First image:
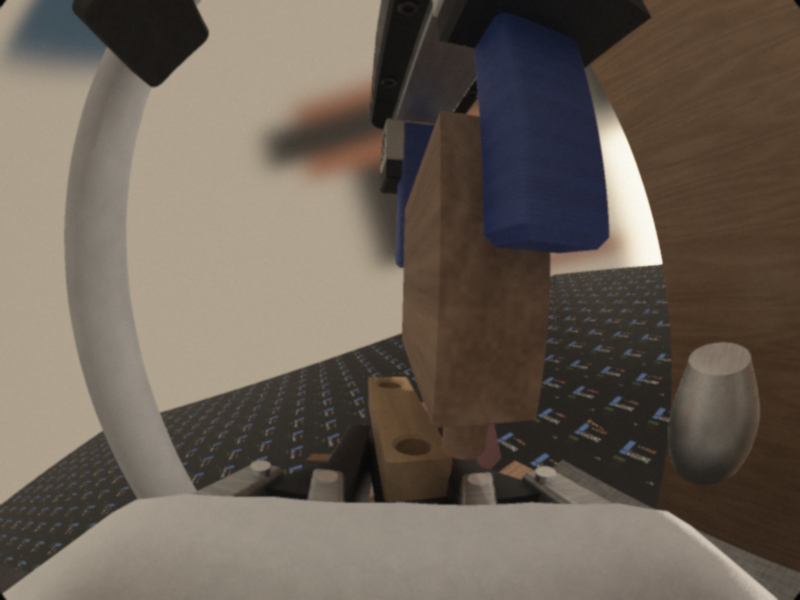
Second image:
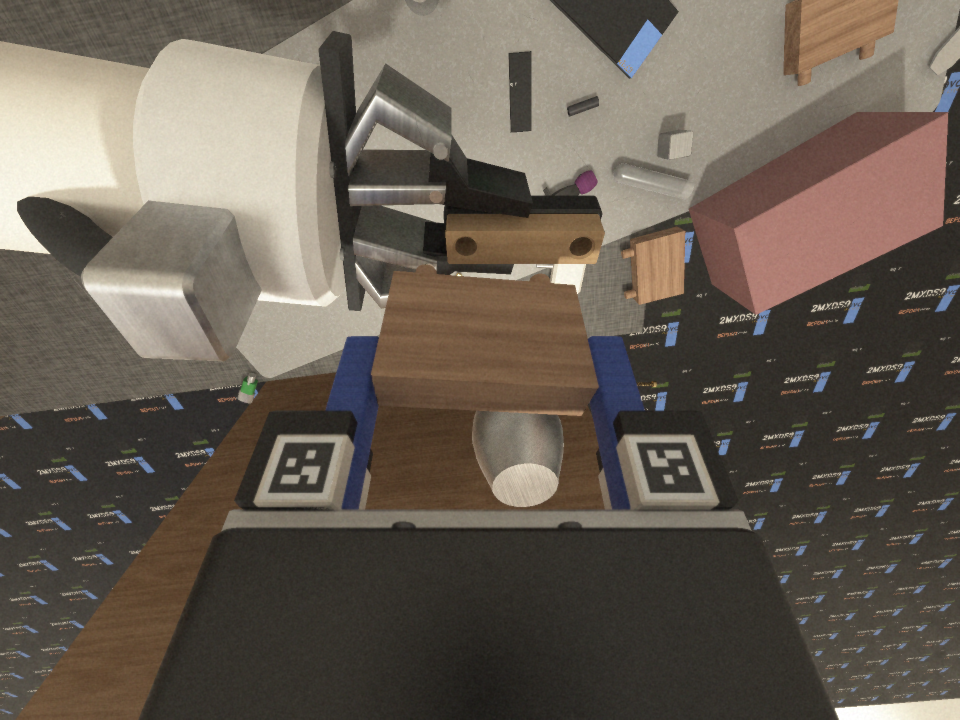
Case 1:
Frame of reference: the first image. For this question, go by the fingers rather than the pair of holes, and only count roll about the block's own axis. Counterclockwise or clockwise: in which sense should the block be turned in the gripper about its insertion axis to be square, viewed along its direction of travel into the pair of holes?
Counterclockwise

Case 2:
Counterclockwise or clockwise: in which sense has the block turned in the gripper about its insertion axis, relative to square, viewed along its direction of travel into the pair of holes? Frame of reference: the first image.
Clockwise

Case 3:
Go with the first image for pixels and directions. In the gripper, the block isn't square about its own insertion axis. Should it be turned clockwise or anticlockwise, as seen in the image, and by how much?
anticlockwise, 6°

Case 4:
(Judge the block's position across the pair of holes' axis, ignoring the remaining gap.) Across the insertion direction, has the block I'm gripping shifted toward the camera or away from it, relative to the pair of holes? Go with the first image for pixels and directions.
It has shifted toward the camera.

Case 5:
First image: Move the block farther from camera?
Yes

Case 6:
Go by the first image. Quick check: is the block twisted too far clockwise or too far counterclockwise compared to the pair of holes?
clockwise

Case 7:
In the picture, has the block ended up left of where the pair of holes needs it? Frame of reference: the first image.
No

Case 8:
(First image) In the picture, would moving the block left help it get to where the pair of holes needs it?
Yes

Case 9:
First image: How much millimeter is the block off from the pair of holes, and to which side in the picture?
12 mm to the right
